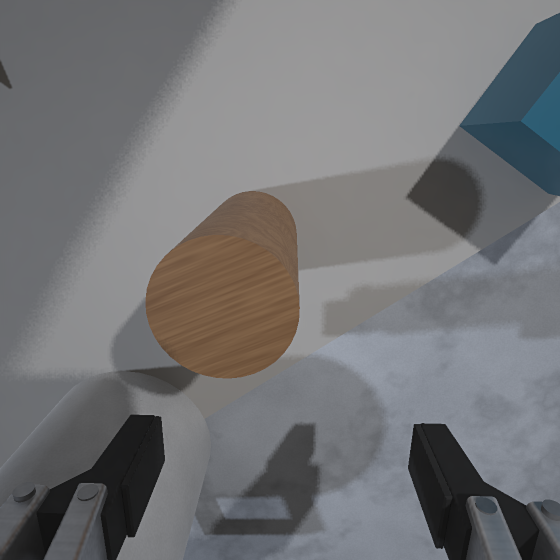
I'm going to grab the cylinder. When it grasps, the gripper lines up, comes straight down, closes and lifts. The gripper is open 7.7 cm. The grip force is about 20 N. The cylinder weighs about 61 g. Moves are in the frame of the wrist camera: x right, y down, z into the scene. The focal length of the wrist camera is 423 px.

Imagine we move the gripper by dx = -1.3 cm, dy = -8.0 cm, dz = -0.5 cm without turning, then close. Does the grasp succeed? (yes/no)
no
